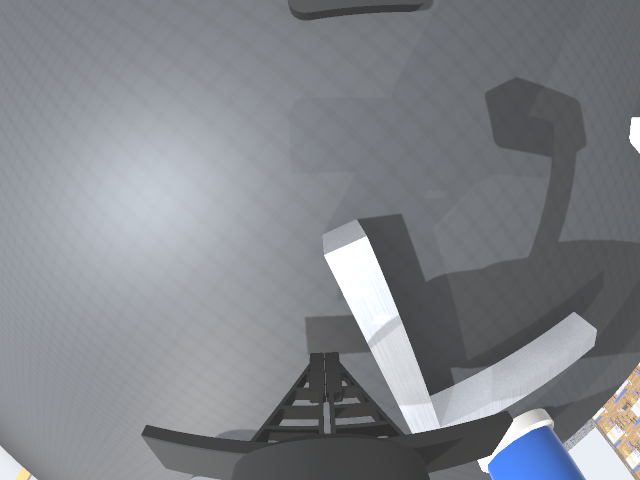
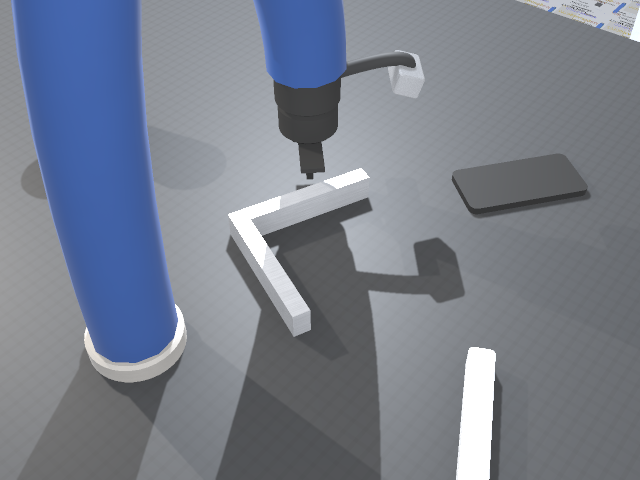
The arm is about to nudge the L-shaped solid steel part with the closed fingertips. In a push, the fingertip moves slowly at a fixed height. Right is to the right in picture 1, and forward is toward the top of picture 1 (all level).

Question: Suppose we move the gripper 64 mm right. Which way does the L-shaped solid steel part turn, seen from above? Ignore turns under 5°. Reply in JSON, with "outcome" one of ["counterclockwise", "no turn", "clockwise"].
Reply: {"outcome": "clockwise"}

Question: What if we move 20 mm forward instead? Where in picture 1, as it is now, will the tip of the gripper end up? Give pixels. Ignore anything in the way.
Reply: (324, 325)

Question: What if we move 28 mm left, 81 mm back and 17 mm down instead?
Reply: (283, 425)

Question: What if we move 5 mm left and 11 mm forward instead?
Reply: (314, 340)

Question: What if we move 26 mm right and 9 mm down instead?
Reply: (372, 346)

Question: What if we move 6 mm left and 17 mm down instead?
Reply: (312, 337)

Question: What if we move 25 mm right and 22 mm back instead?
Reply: (369, 385)
